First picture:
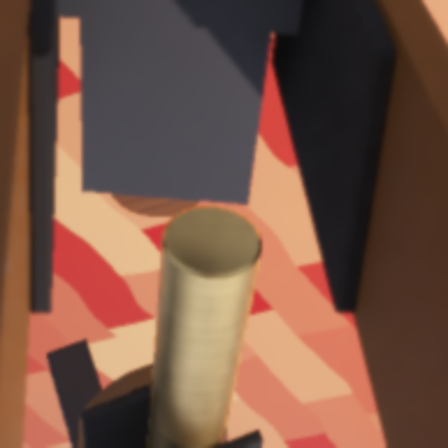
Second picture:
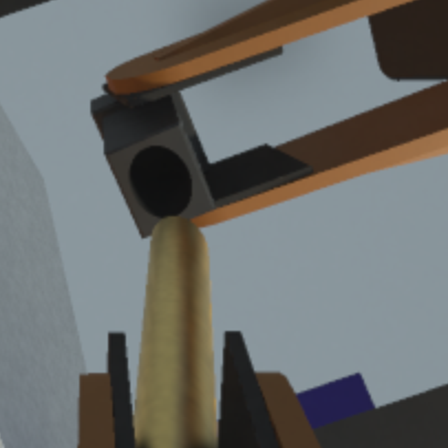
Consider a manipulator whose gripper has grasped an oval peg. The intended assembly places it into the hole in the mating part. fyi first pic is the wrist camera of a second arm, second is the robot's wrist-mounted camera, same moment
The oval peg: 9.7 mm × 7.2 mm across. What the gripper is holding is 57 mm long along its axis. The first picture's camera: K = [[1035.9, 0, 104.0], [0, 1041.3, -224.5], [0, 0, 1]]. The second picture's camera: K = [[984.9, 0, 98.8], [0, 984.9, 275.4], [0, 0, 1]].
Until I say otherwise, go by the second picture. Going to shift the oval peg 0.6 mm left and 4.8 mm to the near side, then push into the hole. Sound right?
No. Tilt the oval peg's back end 5° right, pivoting on its tip. Twist it 3° counterclockwise, as seen from its back end. Then make that move, and slide it straight in.
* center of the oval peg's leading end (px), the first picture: (212, 239)
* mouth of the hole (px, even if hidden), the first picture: (167, 143)
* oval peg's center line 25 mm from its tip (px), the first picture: (197, 348)
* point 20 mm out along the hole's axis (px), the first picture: (159, 269)
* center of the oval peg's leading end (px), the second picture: (179, 249)
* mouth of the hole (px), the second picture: (160, 182)
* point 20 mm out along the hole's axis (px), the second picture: (170, 229)
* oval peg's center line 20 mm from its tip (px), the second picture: (178, 317)
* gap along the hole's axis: 14.6 mm
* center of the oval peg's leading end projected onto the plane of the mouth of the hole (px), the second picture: (171, 213)
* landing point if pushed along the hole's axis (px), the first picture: (222, 144)
